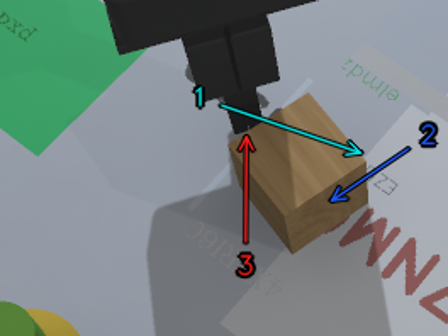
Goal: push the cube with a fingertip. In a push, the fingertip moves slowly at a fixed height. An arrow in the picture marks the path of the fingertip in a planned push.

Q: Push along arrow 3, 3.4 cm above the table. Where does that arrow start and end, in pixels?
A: From (245, 242) to (246, 136)

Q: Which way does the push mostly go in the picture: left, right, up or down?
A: up

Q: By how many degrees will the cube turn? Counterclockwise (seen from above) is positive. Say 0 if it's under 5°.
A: -27
